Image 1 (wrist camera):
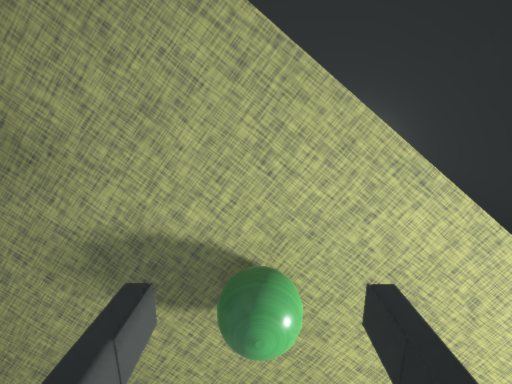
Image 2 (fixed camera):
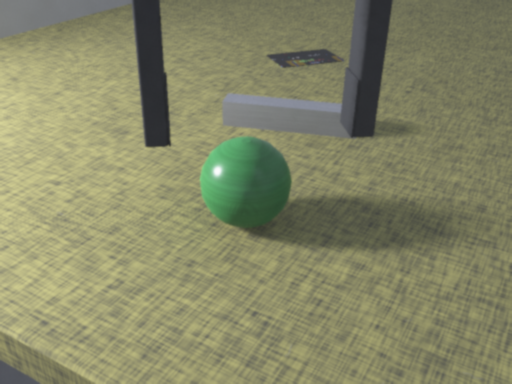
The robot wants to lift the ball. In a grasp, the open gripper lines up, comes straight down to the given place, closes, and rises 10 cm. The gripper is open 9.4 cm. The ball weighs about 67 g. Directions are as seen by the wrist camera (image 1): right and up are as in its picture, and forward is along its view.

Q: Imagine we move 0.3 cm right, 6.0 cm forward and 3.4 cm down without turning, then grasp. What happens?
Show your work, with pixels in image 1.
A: Open fingertips: [192, 316] and [332, 317]
Their height above the table: 3.7 cm
Way in: clear.
The fingers overlap it by 2.2 cm from their tips.
Width at the pads: 5.6 cm
Once gripped, the pads press on it about 10° from head-on.
Weight: about 67 g
Center of mass: [259, 310], 0.1 cm horizontally from the middle of where it's gripped
The pads can hold that.
Answer: It's held firmly, and lifts cleanly.
